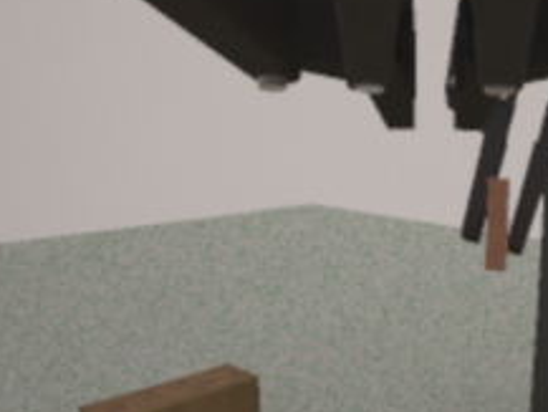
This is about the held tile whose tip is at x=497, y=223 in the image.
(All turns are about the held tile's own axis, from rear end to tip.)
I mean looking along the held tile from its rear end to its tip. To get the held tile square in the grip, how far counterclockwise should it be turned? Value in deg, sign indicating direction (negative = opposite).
13.3
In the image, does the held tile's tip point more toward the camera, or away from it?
toward
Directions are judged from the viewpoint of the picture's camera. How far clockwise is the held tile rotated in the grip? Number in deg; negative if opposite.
-13.3
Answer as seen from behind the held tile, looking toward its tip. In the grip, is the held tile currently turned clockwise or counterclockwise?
clockwise
